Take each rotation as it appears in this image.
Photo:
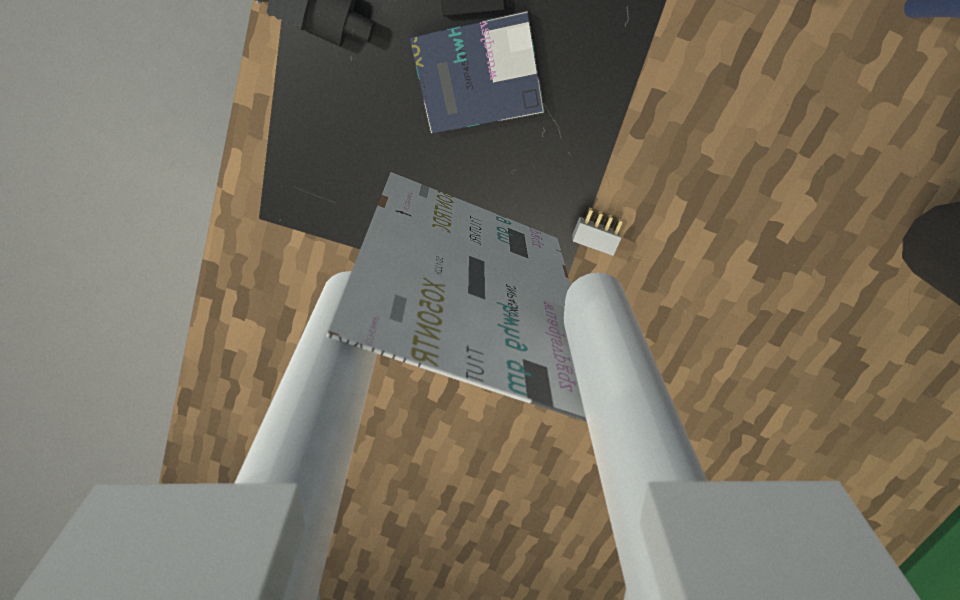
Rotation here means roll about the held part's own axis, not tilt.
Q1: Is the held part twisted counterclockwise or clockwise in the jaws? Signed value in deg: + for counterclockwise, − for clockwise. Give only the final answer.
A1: -22.3
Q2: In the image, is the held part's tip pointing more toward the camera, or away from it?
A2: Away
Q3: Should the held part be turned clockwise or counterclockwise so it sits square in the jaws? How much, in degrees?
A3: 22.3° counterclockwise
